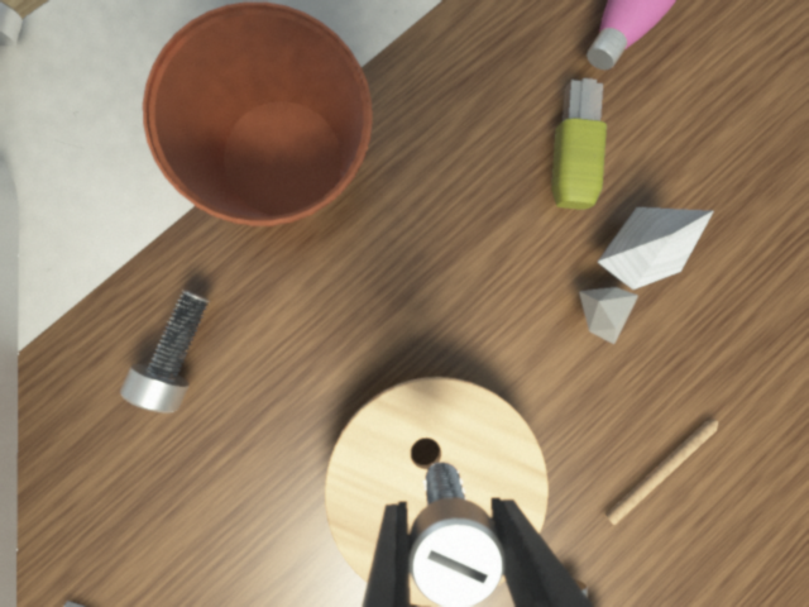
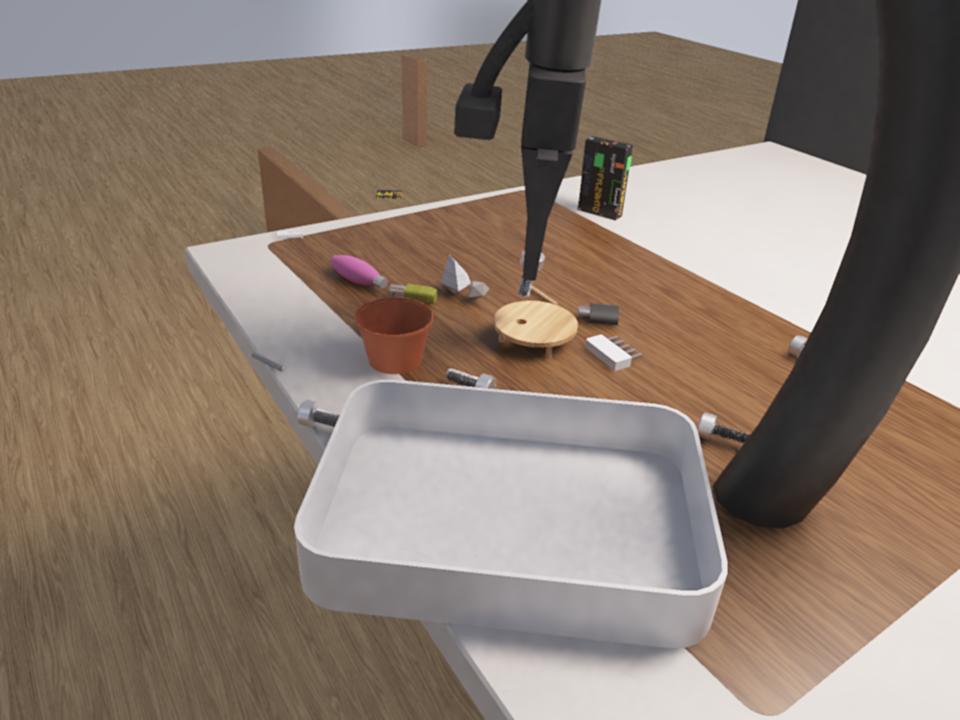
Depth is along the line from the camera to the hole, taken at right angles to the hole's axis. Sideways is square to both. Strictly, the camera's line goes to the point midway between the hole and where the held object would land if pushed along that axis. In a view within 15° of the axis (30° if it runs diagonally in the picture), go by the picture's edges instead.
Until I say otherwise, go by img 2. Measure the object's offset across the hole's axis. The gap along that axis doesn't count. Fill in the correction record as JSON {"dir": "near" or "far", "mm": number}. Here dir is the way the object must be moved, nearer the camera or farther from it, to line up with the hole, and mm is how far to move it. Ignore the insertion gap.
{"dir": "near", "mm": 1.4}

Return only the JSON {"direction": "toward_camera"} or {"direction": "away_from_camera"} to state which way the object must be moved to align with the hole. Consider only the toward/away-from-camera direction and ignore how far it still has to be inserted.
{"direction": "toward_camera"}

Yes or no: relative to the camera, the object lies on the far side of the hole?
Yes

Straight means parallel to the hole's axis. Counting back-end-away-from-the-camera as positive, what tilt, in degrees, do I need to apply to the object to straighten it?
4 degrees

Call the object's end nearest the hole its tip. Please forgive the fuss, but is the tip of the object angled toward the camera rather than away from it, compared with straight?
No

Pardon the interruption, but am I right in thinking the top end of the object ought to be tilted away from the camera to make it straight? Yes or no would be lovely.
Yes

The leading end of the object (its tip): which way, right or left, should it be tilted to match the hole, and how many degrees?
Right, 9°

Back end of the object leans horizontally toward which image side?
Right
